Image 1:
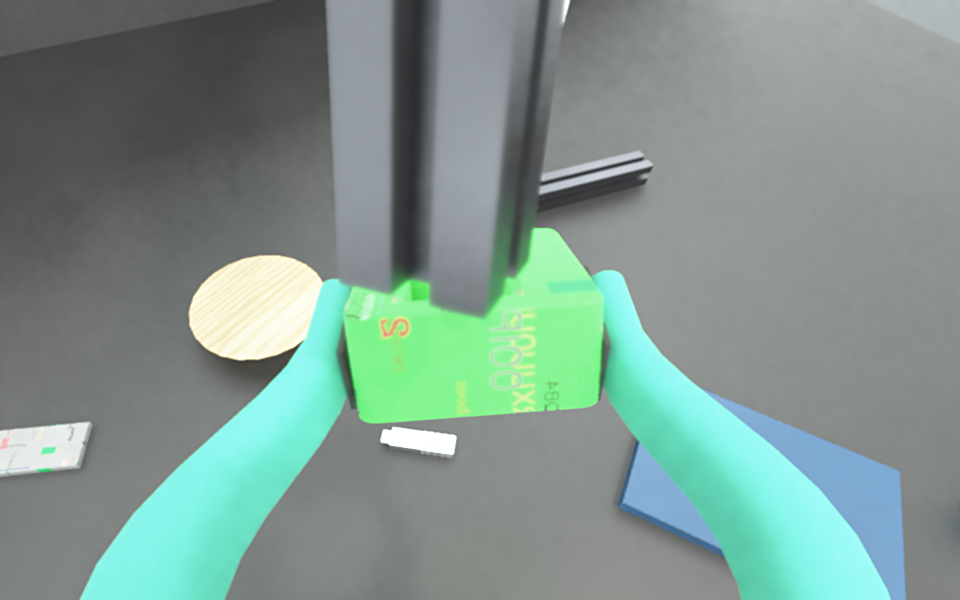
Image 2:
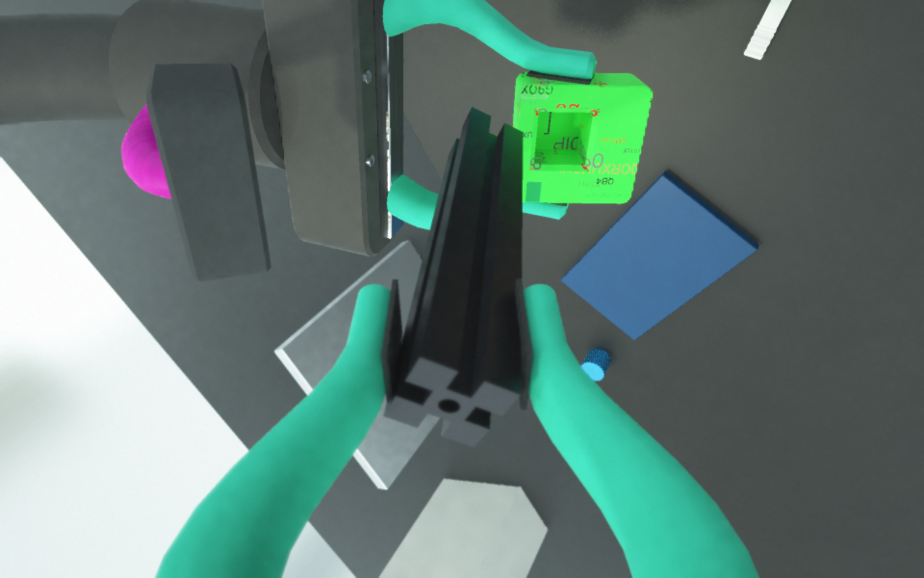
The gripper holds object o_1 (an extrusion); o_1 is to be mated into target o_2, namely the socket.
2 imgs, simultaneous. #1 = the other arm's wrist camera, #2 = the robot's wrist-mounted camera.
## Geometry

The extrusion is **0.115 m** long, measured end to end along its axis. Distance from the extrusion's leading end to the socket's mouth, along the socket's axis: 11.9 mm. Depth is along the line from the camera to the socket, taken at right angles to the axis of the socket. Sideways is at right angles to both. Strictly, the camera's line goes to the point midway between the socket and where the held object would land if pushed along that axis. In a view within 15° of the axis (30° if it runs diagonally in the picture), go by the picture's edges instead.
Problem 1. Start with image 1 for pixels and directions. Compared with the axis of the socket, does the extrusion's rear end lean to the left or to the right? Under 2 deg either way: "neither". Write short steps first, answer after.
Tip at (441, 271)
20 mm back along its center line: (449, 123)
If it were straight, that would be at (430, 120)
The difference has a component of 18.6 px to the right
At about 8.13 px/mm, that's 18.6 / 8.13 = 2.3 mm
Its rear end leans asin(2.3 / 20) = 7° that way, so its tip points to the left
Final answer: Right

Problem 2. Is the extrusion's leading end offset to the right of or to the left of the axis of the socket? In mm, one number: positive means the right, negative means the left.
-2.4

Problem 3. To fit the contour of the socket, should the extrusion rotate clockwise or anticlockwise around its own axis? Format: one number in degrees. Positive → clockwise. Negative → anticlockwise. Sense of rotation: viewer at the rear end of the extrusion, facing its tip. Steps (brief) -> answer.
Across its tip, its midline runs from (378, 256) to (510, 287)
Matched to the socket, that would run from (368, 268) to (512, 274)
So it's rolled about 24° clockwise
Final answer: -24

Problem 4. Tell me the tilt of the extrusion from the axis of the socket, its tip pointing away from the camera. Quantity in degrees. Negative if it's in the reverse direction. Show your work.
If it were straight, the extrusion would be seen about 70° from end-on
It's seen about 65° from end-on
Its rear end leans 70 - 65 = 5° nearer to the camera, so its tip points further from the camera
Final answer: 5

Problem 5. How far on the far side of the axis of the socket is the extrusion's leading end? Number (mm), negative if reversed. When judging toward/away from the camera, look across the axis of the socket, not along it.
-30.3

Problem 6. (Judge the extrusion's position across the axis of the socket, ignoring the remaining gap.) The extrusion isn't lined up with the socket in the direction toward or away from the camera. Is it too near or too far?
Too near

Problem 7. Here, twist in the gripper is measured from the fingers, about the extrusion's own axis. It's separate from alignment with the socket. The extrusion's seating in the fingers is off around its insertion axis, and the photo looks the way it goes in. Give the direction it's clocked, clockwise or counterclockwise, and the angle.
clockwise, 24°
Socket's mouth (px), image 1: (456, 275)
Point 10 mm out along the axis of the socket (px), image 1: (453, 226)
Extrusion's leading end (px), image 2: (485, 143)
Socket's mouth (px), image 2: (563, 140)
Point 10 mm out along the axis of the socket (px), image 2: (567, 149)
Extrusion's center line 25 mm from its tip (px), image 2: (480, 177)
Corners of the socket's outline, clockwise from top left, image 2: (539, 113), (594, 113), (586, 166), (534, 166)
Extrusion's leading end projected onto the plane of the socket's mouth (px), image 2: (484, 133)
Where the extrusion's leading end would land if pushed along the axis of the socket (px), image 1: (447, 347)

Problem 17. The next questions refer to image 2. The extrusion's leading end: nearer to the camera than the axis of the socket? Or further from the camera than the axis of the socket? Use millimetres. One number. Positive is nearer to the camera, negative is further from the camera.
13.2

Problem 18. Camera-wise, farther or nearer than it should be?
Nearer
